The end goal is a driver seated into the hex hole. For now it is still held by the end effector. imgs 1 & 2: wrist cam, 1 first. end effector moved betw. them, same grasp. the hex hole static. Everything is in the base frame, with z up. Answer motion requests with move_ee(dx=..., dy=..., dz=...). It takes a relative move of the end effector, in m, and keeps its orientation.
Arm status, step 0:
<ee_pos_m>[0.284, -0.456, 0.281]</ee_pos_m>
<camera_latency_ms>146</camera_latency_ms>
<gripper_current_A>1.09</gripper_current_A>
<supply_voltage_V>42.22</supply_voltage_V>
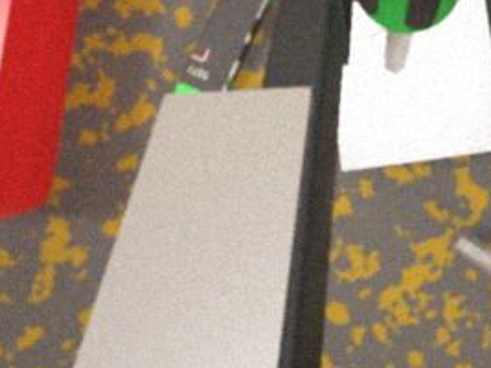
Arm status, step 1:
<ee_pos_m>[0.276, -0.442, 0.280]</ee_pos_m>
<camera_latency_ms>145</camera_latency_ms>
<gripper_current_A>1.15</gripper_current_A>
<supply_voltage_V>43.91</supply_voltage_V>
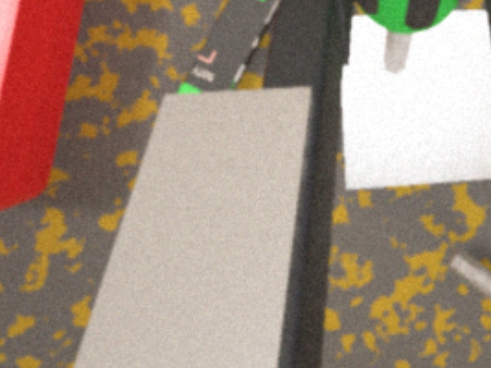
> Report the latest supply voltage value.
43.91 V
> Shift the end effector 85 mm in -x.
move_ee(dx=-0.085, dy=0.000, dz=0.000)
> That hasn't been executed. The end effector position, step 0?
[0.284, -0.456, 0.281]
